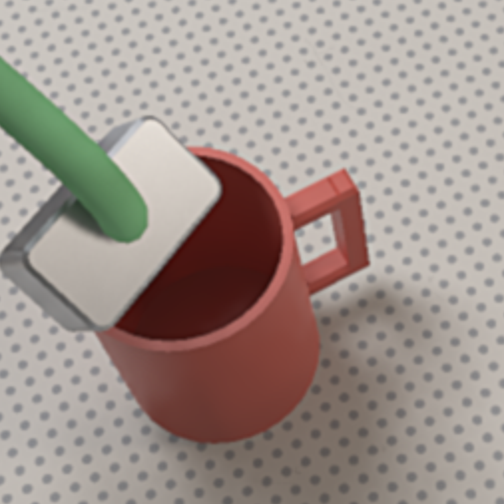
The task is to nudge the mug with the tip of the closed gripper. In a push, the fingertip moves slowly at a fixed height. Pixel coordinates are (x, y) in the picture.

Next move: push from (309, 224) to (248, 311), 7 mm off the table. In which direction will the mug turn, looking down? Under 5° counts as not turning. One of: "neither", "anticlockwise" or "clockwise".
neither
